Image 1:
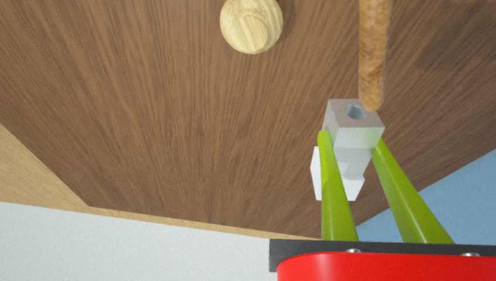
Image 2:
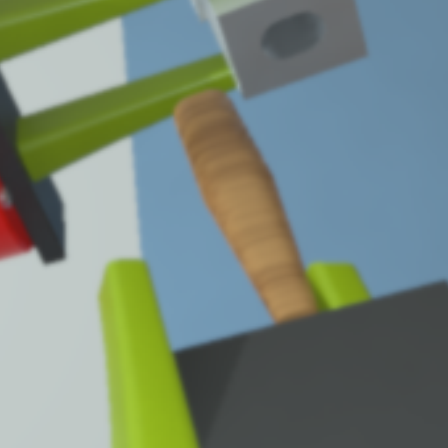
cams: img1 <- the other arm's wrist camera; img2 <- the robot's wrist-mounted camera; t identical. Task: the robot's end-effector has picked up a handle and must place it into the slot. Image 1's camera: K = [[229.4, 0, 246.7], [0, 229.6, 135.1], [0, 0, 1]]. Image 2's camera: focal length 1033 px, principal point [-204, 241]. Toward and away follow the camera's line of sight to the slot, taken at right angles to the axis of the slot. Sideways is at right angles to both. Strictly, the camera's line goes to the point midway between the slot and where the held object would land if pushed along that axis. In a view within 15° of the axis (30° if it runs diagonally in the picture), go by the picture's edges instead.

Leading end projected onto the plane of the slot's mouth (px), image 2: [182, 58]

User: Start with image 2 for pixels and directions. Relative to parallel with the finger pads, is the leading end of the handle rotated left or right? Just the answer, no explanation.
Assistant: Right
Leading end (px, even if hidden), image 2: [200, 105]
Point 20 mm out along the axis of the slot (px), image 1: [366, 75]
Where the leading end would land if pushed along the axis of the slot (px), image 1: [357, 140]
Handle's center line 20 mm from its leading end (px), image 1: [373, 57]
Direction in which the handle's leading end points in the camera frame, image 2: [0.21, -0.42, 0.88]

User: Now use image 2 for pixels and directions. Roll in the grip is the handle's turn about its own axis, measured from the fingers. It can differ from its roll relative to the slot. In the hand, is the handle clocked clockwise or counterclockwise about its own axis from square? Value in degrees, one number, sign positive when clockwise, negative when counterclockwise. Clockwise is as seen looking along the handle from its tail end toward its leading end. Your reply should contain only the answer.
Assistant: -24

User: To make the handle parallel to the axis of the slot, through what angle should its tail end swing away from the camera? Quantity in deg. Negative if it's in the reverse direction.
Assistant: +14
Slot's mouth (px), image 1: [354, 112]
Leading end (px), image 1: [370, 106]

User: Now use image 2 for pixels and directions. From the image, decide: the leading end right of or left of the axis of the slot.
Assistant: Left

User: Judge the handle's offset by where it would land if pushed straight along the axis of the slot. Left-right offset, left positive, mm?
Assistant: 19 mm
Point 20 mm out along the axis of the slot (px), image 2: [323, 89]
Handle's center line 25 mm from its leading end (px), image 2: [221, 152]
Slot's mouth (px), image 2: [292, 36]
